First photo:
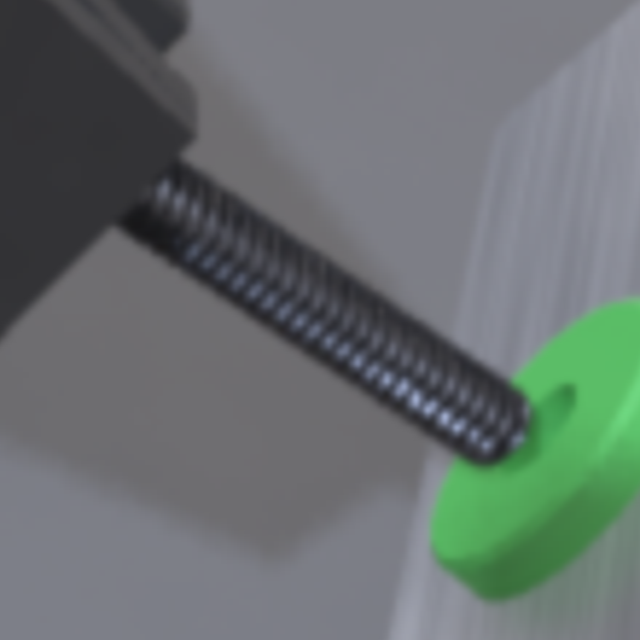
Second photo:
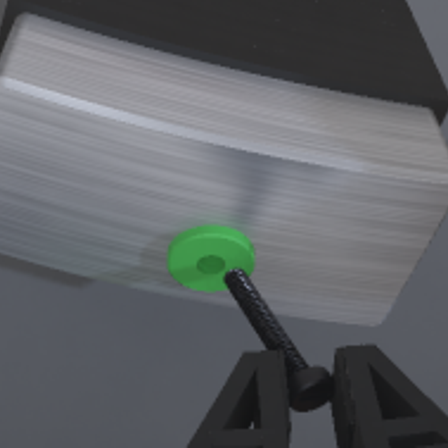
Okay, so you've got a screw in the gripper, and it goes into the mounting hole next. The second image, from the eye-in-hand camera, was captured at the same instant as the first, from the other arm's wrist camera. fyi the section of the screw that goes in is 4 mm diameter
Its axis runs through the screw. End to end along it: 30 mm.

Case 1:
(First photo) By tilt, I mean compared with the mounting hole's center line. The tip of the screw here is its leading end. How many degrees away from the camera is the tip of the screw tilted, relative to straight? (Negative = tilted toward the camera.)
20.0°
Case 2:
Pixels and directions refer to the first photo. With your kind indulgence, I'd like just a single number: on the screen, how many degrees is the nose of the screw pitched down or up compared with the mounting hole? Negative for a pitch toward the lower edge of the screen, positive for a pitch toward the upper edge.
+3.9°
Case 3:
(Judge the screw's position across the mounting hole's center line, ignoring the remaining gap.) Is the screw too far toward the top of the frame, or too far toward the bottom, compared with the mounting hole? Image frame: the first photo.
Too far toward the bottom
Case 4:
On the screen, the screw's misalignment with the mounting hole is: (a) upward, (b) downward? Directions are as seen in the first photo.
(b) downward
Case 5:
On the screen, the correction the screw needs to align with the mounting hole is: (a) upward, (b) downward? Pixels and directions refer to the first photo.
(a) upward
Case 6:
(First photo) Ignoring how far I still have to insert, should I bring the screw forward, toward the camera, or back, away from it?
I should bring it back.
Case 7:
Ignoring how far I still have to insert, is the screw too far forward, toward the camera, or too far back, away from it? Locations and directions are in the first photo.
It's too far forward.
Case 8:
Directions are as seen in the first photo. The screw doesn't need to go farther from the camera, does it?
Yes, it does.
